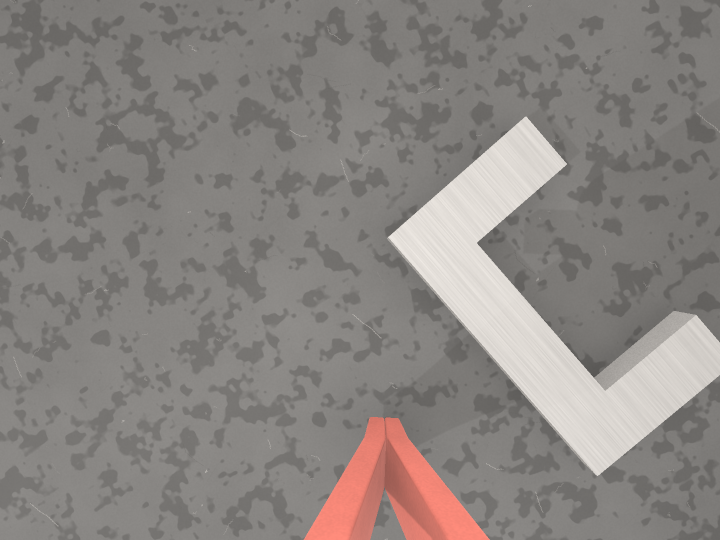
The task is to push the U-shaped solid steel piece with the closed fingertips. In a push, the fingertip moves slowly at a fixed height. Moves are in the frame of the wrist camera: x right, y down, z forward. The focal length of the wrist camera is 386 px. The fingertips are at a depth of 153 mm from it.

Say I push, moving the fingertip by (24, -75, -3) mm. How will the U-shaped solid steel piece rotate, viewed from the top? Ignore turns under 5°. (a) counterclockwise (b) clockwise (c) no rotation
b
